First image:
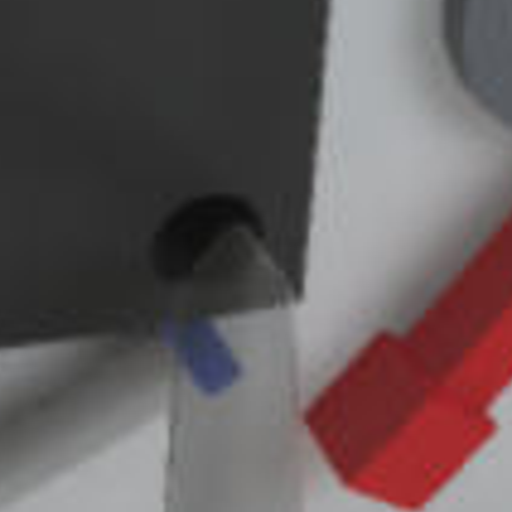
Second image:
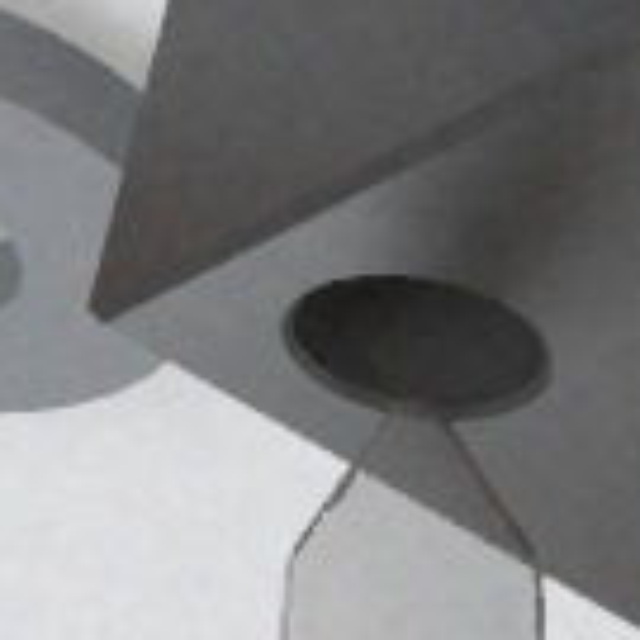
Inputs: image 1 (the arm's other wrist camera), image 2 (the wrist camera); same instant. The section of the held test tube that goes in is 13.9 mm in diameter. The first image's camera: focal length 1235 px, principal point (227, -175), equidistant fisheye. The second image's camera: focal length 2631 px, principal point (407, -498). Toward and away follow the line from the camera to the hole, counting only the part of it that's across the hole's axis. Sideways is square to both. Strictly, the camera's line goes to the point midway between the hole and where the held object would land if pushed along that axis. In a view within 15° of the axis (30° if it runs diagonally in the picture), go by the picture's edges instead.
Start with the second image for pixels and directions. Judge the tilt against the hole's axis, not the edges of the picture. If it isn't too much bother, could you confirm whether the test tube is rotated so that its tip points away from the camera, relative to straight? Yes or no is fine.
Yes
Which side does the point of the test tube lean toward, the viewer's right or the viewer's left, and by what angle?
The viewer's left, 6°
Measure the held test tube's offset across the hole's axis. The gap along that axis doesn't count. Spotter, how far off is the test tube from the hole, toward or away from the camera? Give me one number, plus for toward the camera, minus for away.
-3.9 mm
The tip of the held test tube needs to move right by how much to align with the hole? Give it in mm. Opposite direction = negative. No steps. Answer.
-0.6
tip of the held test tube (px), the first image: (236, 232)
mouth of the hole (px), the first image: (209, 244)
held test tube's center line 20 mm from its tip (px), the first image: (235, 346)
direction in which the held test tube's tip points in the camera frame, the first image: [0.01, -0.39, 0.92]
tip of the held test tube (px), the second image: (415, 421)
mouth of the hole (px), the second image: (416, 350)
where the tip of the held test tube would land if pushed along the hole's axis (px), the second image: (420, 385)
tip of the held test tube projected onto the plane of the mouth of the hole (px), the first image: (230, 223)
